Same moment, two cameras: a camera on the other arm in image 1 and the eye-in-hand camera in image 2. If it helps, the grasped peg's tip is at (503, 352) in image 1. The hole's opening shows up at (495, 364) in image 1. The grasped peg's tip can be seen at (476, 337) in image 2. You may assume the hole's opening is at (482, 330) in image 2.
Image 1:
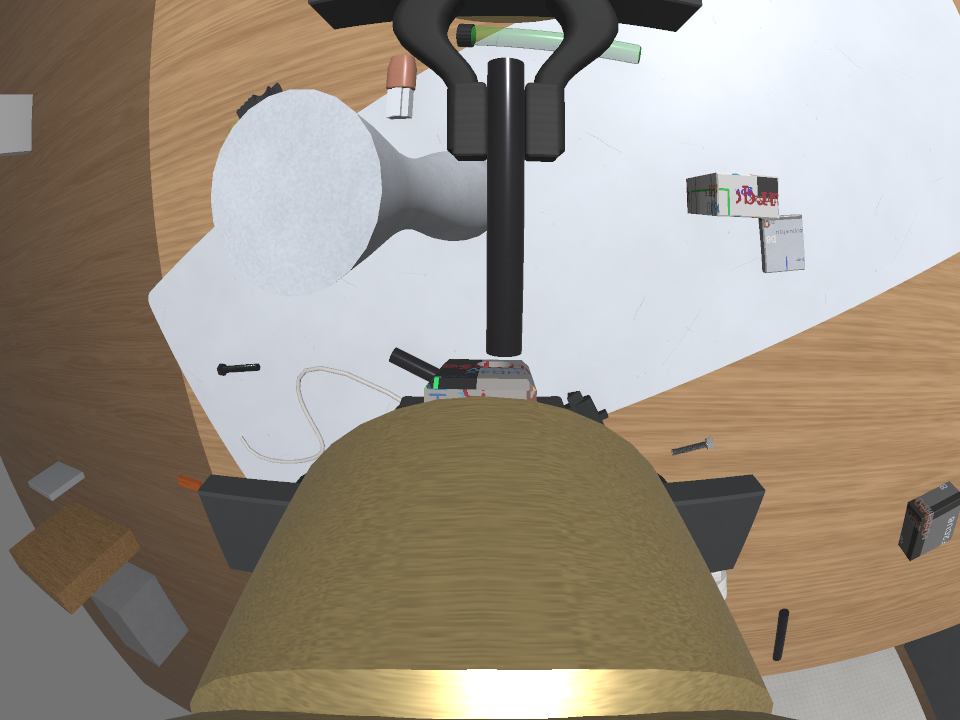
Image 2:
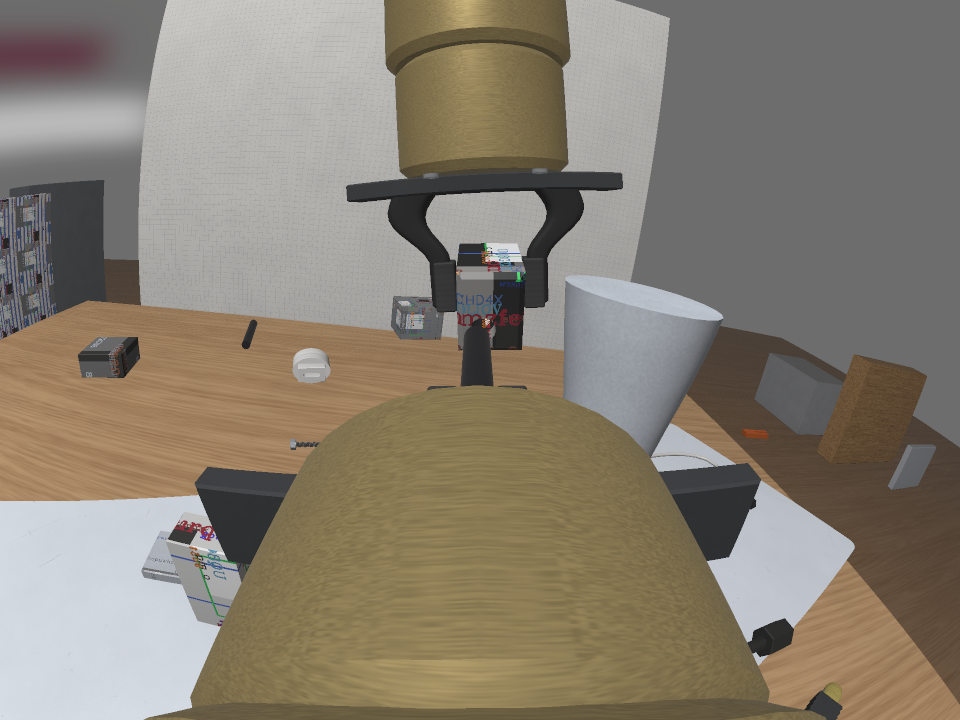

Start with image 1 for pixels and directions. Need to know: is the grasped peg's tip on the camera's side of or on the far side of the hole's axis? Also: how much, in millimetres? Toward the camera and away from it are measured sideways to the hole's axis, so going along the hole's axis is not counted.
far side, 1.6 mm
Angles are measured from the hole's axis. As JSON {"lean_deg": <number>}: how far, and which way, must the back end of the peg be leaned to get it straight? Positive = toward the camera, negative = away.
{"lean_deg": -8}
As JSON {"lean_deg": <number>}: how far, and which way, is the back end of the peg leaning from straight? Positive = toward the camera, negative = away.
{"lean_deg": 8}
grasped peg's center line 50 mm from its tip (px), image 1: (505, 150)
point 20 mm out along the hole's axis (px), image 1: (496, 283)
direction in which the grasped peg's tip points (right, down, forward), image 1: [0.00, 0.96, 0.28]
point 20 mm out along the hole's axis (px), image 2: (483, 359)
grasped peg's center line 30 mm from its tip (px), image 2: (477, 375)
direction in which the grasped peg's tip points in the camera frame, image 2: [-0.01, -0.40, 0.92]
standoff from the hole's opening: 2.8 mm
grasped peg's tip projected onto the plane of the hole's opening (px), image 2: (476, 334)
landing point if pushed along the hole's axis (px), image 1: (503, 363)
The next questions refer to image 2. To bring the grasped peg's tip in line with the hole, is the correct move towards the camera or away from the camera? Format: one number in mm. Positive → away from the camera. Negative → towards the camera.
-1.6
